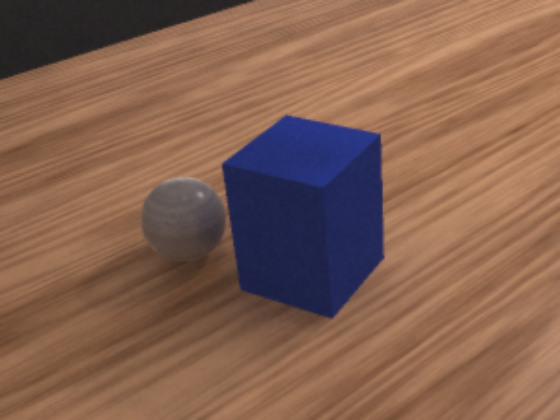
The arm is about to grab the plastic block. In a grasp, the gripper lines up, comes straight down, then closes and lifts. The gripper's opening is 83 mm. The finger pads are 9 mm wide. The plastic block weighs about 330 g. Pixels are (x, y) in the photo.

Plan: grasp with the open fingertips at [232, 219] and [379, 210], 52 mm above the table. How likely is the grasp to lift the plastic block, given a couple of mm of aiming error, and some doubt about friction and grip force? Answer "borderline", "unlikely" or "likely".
borderline
